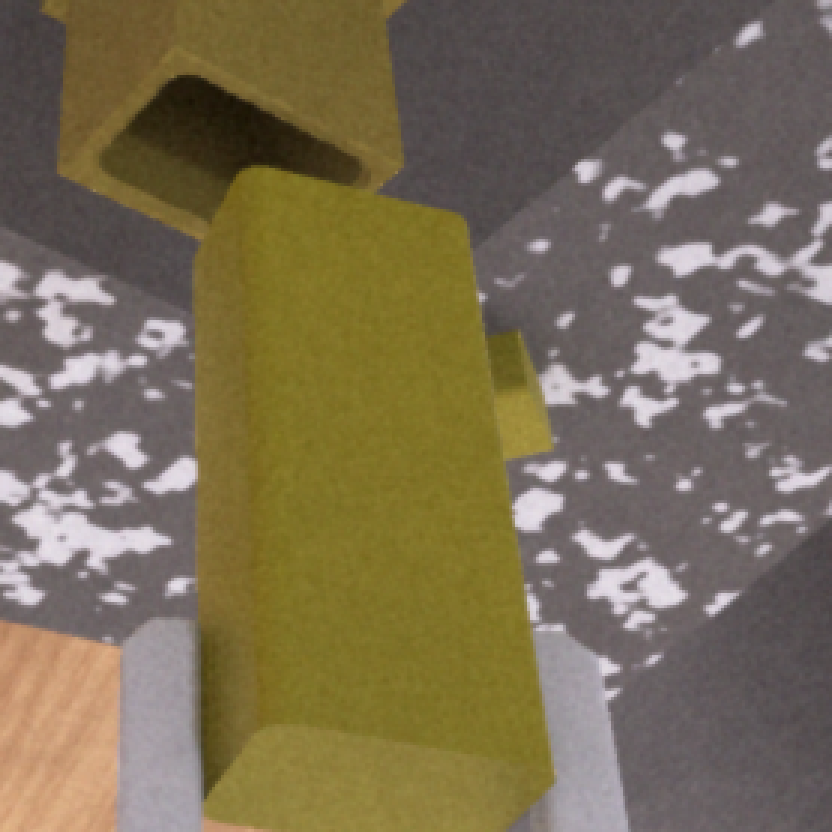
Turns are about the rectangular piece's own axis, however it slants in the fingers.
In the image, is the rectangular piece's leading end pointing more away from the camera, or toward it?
Away
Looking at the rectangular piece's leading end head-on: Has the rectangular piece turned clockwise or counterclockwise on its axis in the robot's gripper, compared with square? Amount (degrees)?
16 degrees counterclockwise
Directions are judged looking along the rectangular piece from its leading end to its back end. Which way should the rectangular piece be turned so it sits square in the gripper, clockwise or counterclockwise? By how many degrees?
16 degrees clockwise
